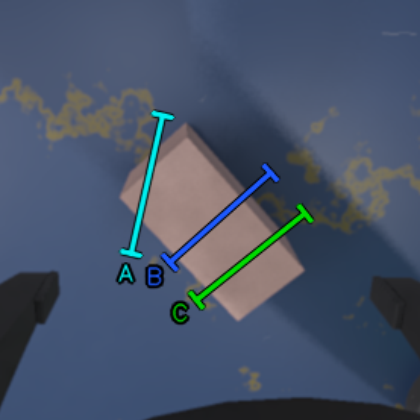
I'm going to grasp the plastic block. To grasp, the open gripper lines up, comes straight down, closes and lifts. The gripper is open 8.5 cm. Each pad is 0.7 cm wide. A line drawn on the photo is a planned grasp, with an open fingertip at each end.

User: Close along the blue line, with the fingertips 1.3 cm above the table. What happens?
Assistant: It's held firmly, and lifts cleanly.
